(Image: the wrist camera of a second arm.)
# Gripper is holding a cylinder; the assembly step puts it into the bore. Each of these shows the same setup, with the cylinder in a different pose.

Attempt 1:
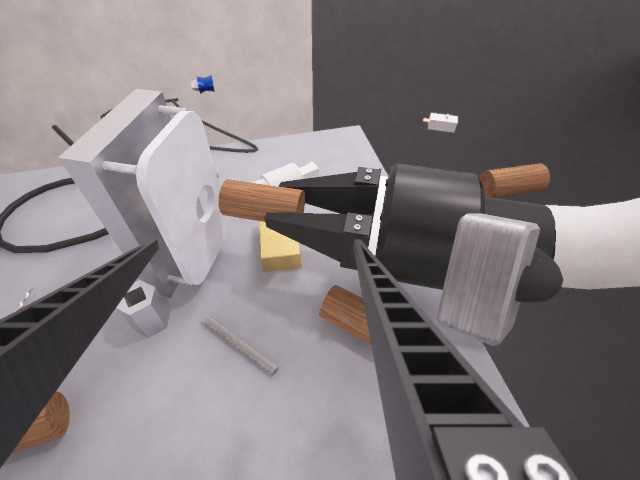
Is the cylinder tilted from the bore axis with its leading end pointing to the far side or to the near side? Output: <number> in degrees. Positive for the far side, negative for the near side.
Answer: 0
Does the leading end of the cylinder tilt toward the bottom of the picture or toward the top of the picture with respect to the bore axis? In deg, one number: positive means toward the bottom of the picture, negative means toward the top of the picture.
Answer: 0
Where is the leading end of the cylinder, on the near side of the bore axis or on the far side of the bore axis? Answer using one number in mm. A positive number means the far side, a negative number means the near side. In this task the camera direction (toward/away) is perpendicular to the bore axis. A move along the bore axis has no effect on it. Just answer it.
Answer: +2.9

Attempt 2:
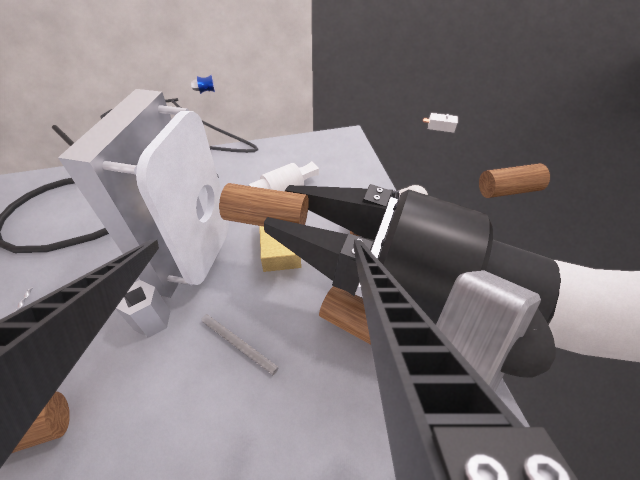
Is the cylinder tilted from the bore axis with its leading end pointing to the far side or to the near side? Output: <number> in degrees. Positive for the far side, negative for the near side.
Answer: 0
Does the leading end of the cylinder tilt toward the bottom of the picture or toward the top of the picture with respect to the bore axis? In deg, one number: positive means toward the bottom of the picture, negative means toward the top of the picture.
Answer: 0
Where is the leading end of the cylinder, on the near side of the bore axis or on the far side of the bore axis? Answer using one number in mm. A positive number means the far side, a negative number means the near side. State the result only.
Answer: -4.9

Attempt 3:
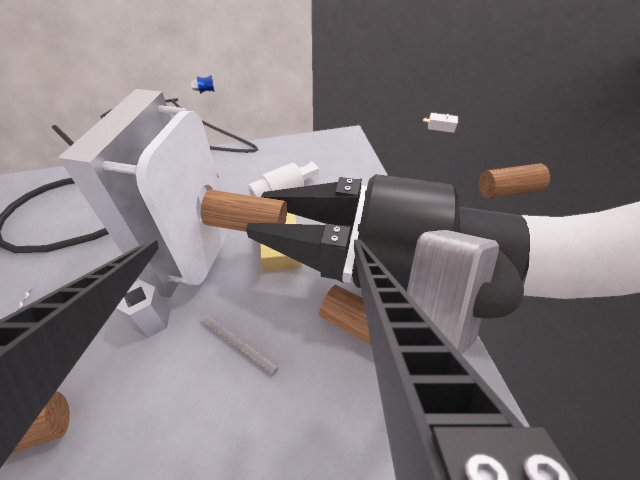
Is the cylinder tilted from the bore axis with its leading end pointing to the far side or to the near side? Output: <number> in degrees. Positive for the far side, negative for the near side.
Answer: -2
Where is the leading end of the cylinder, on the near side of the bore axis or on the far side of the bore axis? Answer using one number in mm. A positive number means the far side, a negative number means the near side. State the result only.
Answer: +2.4

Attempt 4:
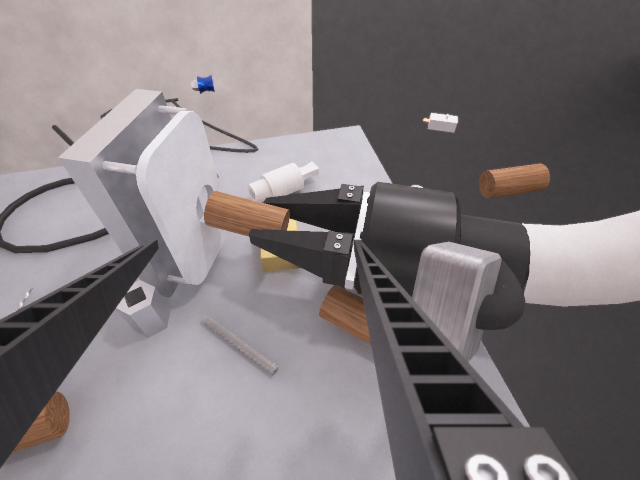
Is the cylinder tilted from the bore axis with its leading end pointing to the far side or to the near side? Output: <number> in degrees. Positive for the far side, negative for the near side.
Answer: -4
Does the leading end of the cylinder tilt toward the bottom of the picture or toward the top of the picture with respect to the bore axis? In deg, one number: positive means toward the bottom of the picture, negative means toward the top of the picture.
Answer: -5
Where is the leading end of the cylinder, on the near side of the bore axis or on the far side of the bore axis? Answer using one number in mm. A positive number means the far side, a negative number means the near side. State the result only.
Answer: +3.7

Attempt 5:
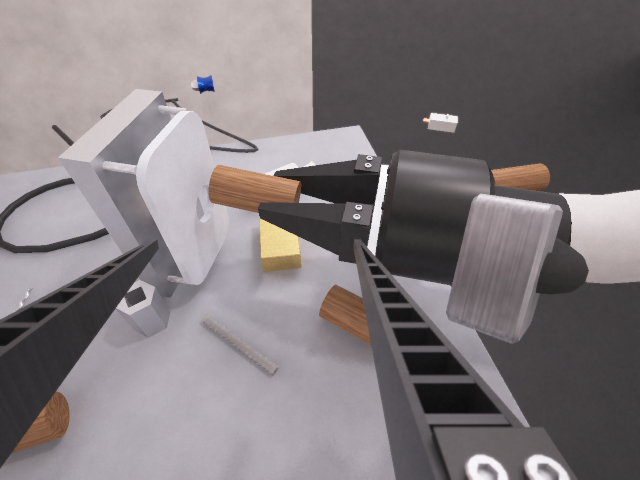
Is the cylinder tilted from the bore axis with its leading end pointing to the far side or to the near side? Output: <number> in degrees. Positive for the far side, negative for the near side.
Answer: -5
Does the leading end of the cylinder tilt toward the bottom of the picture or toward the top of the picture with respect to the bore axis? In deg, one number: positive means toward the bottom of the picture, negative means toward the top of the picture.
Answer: -3
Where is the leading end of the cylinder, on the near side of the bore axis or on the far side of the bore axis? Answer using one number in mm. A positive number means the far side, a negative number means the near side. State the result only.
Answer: -15.9

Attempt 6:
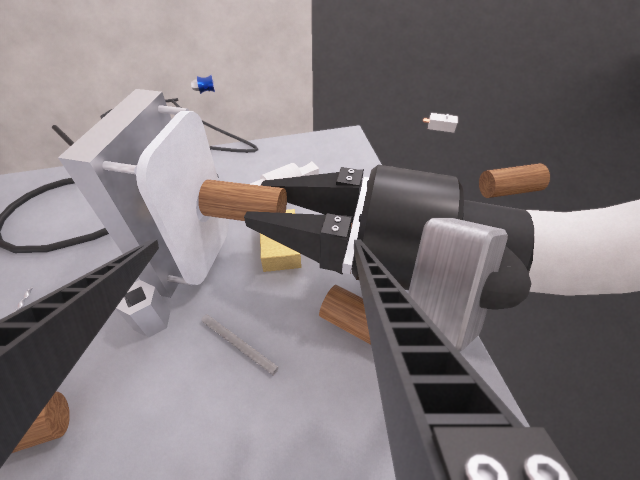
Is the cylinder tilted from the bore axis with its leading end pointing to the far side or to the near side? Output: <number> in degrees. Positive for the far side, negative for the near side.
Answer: 0
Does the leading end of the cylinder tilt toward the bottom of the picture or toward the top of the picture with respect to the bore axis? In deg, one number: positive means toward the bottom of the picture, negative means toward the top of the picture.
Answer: +2
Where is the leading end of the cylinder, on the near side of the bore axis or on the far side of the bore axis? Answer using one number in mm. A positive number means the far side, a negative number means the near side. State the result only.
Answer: -1.8

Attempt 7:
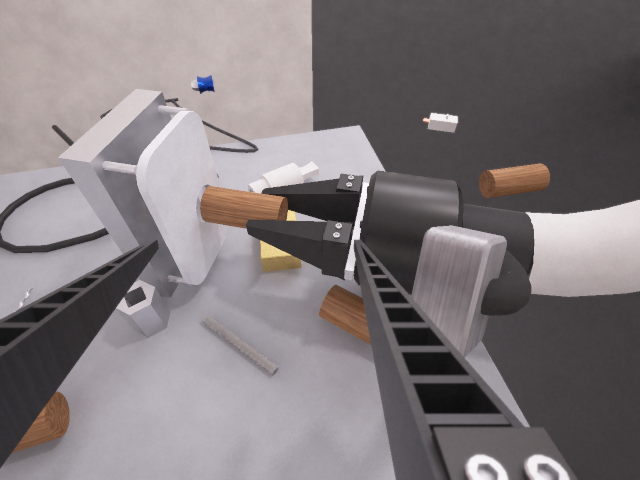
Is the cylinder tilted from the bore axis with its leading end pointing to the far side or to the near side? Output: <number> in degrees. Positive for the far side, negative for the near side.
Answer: 0
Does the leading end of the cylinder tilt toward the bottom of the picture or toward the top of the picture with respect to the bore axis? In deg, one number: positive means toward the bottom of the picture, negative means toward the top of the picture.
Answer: 0
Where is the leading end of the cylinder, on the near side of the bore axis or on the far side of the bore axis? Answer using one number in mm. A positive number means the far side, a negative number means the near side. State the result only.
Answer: +0.2

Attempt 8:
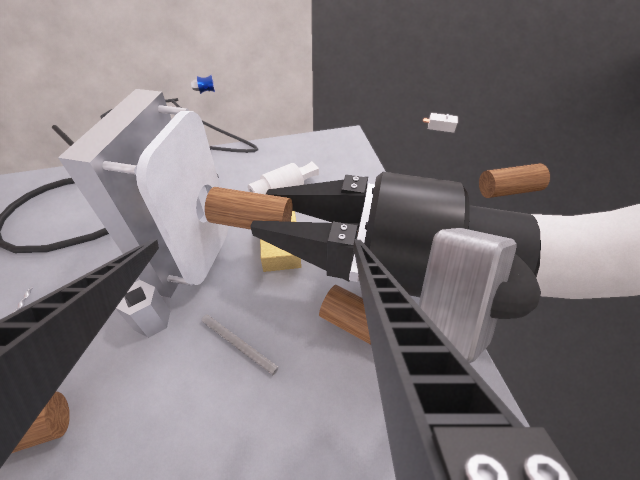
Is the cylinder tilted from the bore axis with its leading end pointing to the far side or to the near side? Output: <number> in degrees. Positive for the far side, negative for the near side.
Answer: 0
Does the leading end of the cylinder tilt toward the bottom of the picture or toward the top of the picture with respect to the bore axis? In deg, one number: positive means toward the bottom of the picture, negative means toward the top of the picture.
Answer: 0
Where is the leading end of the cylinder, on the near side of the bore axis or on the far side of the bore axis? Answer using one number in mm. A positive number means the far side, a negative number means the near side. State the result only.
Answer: 0.0
